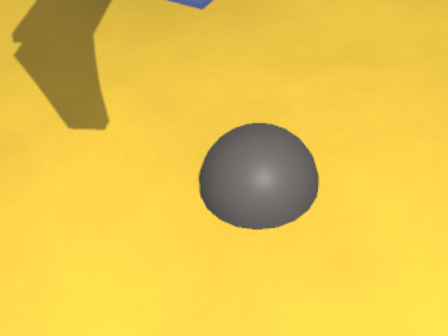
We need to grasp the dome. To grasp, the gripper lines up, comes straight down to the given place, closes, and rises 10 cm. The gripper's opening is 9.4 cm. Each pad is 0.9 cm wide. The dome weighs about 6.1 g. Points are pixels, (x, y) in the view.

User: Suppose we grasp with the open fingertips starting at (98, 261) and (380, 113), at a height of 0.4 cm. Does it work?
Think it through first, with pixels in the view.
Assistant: Way in: clear.
The fingers overlap it by 1.3 cm from their tips.
Width at the pads: 3.2 cm
Once gripped, the pads press on it about 15° from head-on.
Weight: about 6.1 g
Center of mass: (258, 166), 0.2 cm horizontally from the middle of where it's gripped
The pads can hold that.
Answer: Yes
